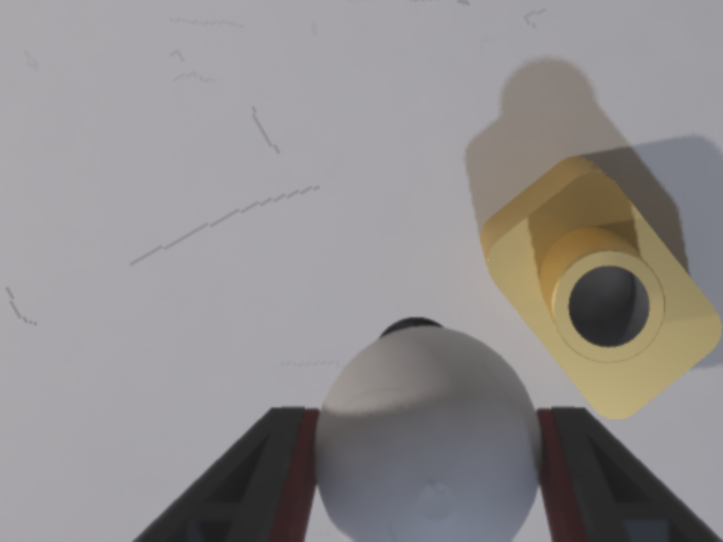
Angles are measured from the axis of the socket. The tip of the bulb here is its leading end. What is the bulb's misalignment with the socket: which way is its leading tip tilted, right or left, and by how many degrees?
Left, 3 degrees
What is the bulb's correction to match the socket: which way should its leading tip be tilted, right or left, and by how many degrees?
Right, 3 degrees
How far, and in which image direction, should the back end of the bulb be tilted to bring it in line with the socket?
3° to the left
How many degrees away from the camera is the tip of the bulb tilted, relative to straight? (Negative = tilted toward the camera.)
2°
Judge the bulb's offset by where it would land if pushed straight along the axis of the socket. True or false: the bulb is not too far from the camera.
True
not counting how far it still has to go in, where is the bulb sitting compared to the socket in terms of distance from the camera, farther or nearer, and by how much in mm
nearer, 13.0 mm
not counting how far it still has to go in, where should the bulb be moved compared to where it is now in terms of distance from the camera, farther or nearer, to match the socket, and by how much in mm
farther, 13.0 mm
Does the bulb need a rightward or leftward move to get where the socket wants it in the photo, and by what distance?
Rightward, 33.3 mm
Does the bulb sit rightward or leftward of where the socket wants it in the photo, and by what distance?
Leftward, 33.3 mm
